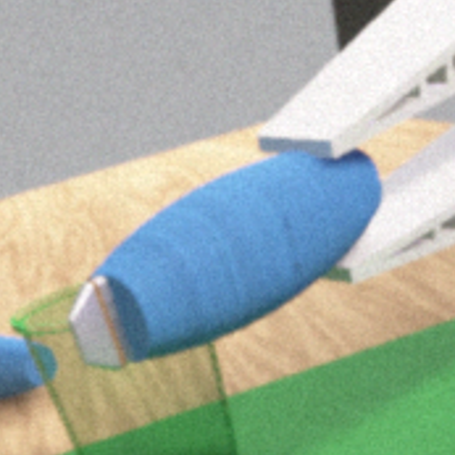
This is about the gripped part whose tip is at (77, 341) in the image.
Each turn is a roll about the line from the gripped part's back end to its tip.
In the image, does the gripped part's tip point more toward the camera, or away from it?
Toward

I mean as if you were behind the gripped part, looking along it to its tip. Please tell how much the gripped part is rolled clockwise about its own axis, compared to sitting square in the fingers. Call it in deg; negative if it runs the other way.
9
